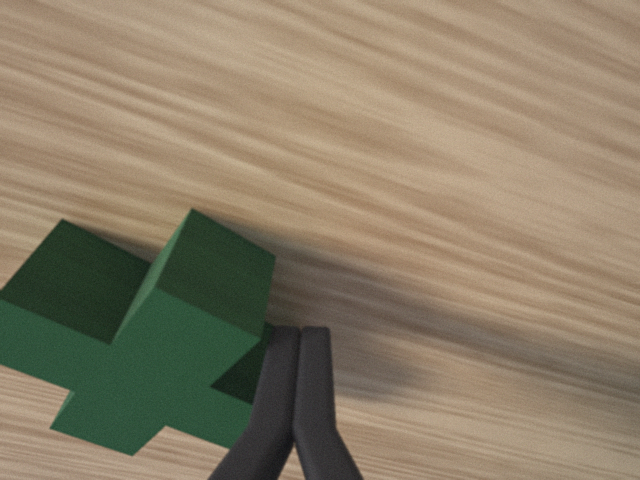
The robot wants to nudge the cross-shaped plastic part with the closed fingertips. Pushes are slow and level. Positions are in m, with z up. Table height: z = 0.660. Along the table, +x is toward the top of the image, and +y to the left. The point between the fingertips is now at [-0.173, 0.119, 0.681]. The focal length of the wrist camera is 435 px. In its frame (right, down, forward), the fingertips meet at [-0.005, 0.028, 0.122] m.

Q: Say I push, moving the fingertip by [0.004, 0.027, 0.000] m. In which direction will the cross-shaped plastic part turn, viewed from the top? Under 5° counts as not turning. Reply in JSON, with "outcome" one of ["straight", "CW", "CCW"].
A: {"outcome": "CCW"}

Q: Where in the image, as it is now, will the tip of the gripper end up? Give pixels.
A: [202, 328]

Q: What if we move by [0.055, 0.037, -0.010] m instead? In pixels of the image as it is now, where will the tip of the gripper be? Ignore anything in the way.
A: [133, 140]

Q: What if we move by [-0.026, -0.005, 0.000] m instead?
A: [319, 394]
